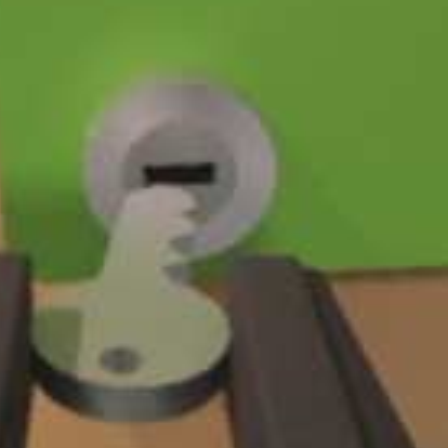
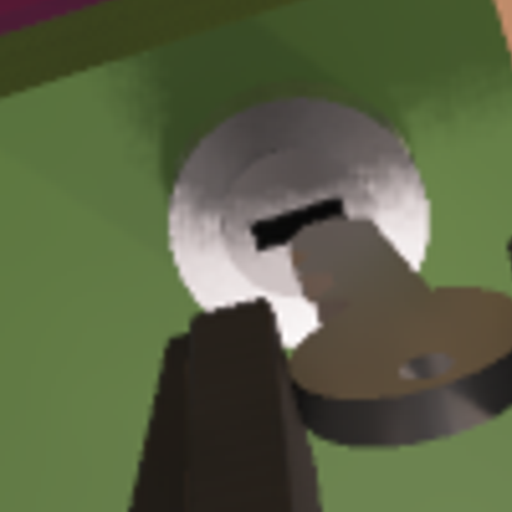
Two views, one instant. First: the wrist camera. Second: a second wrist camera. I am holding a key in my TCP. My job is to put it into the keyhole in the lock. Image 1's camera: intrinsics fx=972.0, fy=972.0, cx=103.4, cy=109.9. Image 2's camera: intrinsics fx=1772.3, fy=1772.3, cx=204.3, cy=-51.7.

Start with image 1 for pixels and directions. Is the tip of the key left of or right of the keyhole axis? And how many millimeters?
Left, 1.9 mm
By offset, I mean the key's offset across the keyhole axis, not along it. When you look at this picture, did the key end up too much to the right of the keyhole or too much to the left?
left
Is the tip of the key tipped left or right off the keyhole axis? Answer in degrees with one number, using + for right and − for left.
8.7
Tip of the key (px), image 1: [167, 196]
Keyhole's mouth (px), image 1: [179, 174]
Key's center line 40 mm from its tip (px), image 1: [117, 394]
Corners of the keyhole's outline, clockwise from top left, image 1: [143, 166], [215, 162], [215, 183], [144, 187]
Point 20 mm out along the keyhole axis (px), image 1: [190, 249]
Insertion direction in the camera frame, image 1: [0.02, -0.35, 0.94]
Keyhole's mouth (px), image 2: [298, 223]
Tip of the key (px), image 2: [320, 236]
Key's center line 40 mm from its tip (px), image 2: [441, 402]
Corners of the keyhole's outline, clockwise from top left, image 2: [248, 224], [340, 194], [349, 223], [258, 253]
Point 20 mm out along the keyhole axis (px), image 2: [311, 300]
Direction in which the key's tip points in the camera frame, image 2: [-0.15, -0.13, 0.98]
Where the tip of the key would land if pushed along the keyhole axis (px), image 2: [316, 216]
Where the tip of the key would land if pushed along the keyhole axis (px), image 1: [165, 176]
